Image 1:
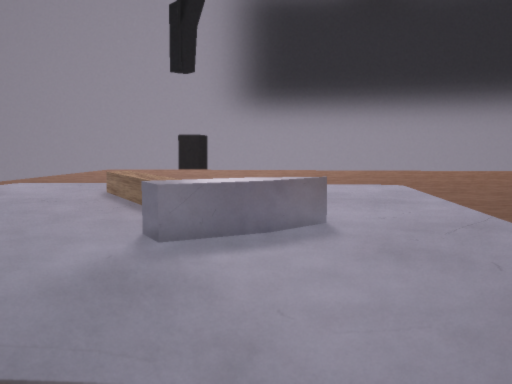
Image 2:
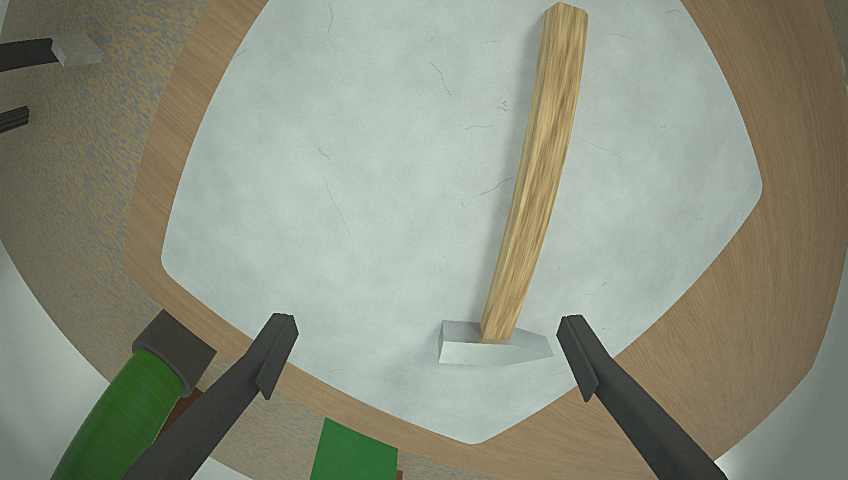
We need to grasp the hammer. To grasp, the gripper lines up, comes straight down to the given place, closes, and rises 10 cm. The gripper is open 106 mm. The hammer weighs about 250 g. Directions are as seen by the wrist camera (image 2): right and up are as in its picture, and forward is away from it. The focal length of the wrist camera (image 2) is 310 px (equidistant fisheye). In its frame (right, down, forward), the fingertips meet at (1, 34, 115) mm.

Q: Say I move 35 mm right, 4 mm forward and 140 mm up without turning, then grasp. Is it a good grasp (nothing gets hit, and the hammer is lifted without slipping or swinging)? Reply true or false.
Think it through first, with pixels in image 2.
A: Open fingertips: (388, 15) and (597, 35)
Their height above the table: 9 mm
Way in: clear.
The fingers overlap it by 7 mm from their tips.
Width at the pads: 18 mm
Once gripped, the pads press on it head-on.
Weight: about 250 g
Center of mass: (493, 327), 183 mm horizontally from the middle of where it's gripped
That's more twist than the pads can resist.
Answer: false

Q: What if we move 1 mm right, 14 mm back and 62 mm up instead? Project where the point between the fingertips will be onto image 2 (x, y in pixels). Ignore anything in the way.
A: (430, 158)

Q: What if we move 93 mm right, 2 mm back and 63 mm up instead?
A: (636, 174)

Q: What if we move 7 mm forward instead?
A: (427, 325)

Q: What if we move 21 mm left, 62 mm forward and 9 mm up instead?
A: (389, 284)
